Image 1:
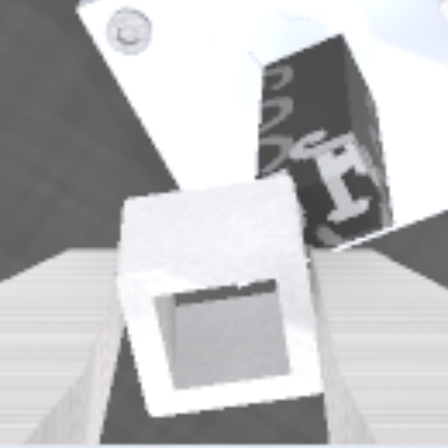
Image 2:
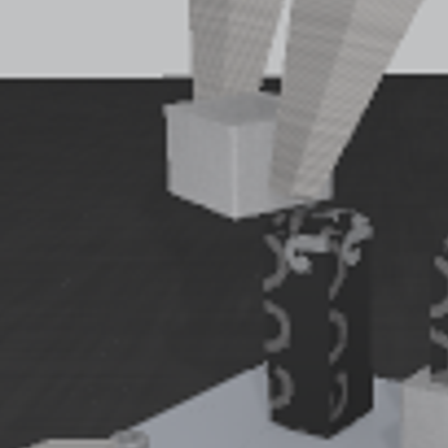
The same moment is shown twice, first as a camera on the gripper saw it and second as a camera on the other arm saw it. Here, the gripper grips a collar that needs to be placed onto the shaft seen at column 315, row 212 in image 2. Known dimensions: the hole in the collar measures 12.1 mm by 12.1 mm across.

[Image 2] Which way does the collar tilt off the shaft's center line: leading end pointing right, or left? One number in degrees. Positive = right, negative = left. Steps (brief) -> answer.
Leading end at [250, 195]
10 mm back along its center line: [248, 132]
If it were straight, that would be at [247, 131]
The difference has a component of 1.6 px right
At about 6.61 px/mm, that's 1.6 / 6.61 = 0.2 mm
Its rear end leans asin(0.2 / 10) = 1° that way, so its leading end points left
So: -1

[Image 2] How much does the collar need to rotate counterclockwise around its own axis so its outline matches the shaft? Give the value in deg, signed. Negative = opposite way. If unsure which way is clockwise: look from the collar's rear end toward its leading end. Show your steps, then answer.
Across its leading end, its midline runs from [199, 205] to [297, 185]
Matched to the shaft, that would run from [212, 209] to [285, 182]
So it's rolled about 18° clockwise
So: 18

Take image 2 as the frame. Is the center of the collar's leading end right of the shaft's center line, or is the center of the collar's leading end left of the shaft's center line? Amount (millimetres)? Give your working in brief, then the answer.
Leading end at [250, 195], shaft at [315, 212]
Gap along the axis ≈ 1.3 mm
Pushed straight on, it lands at [250, 203]
Its miss has a component of 64.8 px left
Scale that way ≈ 6.6 px/mm
Offset = 64.8 / 6.6 = 9.8 mm
So: Left, 9.8 mm

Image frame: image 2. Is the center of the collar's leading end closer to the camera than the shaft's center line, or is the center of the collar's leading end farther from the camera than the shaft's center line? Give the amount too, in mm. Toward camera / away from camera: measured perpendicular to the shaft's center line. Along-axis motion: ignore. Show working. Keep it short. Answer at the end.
Image 2: leading end at [250, 195], shaft at [315, 212]
Image 1: leading end at [220, 255], shaft at [325, 212]
Let g be the gap along the axis, d the offset away from image 2's camera, and s the offset to the right in image 2
s ≈ -9.8 mm
In image 2 it looks 2.9 mm out along the axis: 0.98 g + 0.21 d + 0.01 s = 2.9
In image 1 it looks -11.9 mm across the axis (right is positive): -0.85 d + 0.53 s = -11.9
Solving: g = 1.4 mm, d = 7.9 mm
So: Farther, 7.9 mm

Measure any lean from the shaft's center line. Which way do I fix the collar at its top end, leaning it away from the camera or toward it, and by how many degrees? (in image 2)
Away from the camera, 5°

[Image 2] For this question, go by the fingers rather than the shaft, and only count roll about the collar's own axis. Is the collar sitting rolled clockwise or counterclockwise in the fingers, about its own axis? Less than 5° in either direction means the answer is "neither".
Counterclockwise
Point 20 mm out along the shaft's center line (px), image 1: [331, 327]
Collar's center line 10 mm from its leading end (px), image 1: [222, 312]
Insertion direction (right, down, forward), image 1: [0.05, -0.44, 0.90]
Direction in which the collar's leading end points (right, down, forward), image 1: [-0.04, -0.46, 0.89]
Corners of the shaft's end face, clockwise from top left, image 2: [279, 214], [309, 205], [352, 209], [322, 220]
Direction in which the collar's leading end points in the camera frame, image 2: [-0.02, 0.93, 0.36]
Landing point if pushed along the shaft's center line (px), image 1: [221, 248]

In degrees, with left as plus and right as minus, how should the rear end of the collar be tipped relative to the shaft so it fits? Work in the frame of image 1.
+5°

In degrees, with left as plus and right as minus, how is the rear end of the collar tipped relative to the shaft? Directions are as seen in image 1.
-5°
